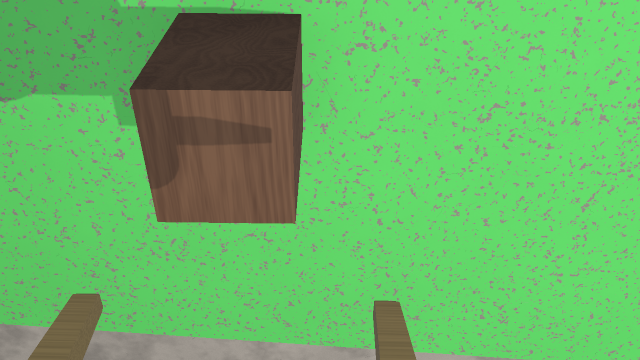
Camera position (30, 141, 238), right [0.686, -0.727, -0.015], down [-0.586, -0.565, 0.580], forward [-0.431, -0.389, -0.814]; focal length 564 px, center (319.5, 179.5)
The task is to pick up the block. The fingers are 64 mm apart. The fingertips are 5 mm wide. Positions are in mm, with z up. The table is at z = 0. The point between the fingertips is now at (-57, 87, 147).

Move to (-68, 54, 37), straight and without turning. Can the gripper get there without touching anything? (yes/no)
no

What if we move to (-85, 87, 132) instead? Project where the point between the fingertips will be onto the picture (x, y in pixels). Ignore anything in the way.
(181, 310)

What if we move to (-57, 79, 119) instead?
(271, 239)

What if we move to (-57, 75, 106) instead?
(286, 219)

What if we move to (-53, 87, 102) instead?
(266, 180)
